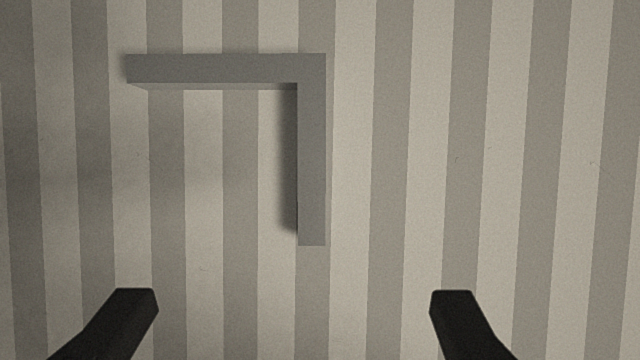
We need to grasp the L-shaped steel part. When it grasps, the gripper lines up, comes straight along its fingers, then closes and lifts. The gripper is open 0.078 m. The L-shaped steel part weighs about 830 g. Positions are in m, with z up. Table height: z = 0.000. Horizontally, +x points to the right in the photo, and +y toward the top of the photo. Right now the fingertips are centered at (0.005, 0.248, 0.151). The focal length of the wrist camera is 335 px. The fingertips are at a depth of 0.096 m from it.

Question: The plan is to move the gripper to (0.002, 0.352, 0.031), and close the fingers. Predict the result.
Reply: The fingers miss it, and close on air.

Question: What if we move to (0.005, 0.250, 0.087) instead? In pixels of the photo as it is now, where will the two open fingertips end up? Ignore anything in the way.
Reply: (225, 237) and (388, 237)

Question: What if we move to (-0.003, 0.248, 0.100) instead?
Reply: (196, 247) and (373, 248)

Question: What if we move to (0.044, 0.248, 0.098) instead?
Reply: (303, 248) and (480, 249)
